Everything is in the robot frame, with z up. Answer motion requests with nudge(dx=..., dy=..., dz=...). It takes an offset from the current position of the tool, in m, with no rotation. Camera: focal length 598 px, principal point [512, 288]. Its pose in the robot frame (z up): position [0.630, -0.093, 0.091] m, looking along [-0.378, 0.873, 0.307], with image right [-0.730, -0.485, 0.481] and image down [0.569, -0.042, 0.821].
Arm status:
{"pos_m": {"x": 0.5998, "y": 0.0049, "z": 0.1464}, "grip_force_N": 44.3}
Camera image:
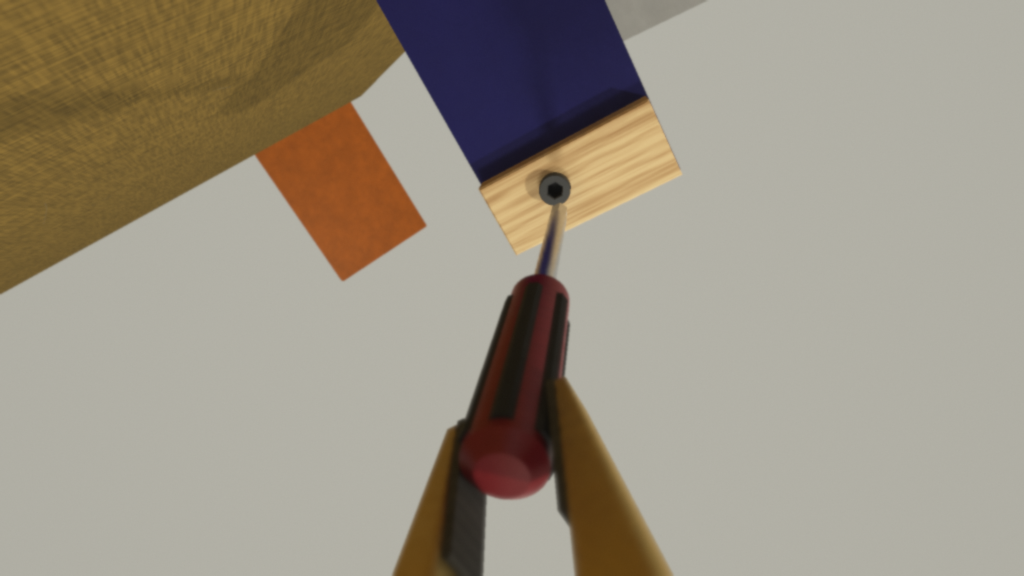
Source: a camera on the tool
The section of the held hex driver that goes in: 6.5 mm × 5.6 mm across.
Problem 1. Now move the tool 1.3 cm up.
nudge(dx=0.0000, dy=0.0000, dz=0.0130)
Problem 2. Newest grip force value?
44.3 N
